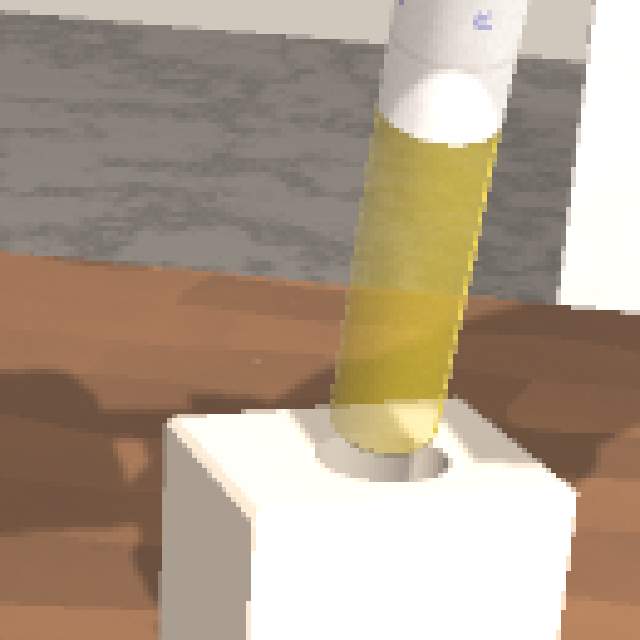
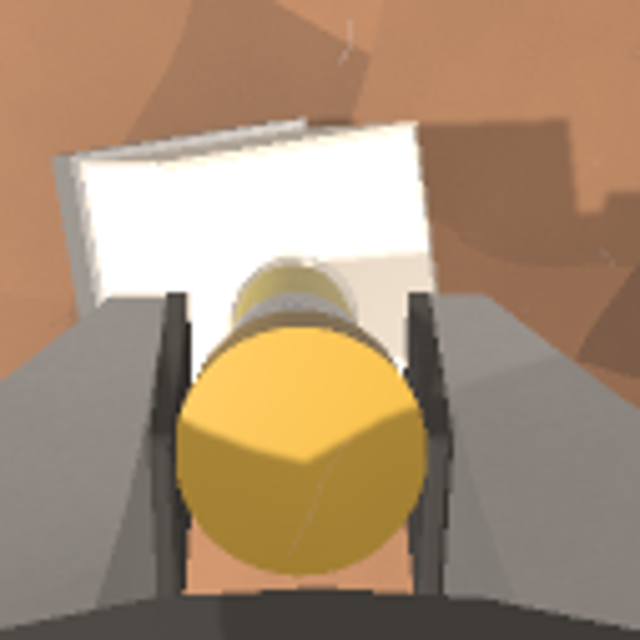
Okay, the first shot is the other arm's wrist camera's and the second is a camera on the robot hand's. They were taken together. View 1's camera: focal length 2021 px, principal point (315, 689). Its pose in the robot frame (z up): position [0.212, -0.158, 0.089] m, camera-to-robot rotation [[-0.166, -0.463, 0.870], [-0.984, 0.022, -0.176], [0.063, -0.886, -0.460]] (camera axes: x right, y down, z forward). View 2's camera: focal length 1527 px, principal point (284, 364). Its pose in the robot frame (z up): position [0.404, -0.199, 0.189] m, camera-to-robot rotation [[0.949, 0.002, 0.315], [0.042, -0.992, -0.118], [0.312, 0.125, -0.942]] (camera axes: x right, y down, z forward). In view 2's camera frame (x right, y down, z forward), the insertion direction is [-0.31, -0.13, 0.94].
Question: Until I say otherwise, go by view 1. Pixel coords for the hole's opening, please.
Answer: (382, 457)
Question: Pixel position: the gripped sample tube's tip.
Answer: (382, 424)
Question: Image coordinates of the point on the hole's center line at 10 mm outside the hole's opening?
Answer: (388, 389)
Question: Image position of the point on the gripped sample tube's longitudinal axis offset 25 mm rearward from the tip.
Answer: (410, 271)
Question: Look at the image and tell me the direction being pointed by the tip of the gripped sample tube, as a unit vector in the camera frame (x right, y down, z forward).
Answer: [-0.12, 0.70, 0.71]
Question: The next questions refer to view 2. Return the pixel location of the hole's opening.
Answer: (295, 322)
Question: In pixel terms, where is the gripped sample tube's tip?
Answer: (293, 320)
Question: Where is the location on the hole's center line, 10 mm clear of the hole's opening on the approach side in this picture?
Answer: (318, 329)
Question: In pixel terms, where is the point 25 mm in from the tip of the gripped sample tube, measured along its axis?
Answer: (294, 340)
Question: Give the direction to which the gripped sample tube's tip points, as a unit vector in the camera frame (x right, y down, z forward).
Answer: [0.00, -0.13, 0.99]
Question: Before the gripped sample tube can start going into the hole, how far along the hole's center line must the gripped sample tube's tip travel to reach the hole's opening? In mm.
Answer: 6 mm
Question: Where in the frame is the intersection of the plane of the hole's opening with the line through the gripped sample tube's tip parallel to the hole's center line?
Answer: (280, 316)
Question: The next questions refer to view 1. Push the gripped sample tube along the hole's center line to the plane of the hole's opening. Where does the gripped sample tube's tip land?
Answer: (379, 463)
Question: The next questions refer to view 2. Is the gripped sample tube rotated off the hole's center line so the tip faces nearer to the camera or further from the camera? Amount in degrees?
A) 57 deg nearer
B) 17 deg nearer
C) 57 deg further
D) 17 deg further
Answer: D
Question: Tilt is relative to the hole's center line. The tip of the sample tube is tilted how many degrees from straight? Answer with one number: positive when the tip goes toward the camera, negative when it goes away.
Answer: -17°
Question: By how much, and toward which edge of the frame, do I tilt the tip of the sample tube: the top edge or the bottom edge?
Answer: 5° toward the bottom edge
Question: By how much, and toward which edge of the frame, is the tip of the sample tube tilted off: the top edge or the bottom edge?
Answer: 5° toward the top edge
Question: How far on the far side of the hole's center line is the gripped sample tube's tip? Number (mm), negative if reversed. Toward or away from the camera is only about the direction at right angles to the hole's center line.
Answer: -2
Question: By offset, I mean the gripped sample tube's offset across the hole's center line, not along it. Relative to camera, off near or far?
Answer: Near
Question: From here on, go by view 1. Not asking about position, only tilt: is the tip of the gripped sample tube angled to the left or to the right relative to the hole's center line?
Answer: Left
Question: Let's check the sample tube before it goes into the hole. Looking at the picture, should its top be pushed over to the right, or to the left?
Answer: Left
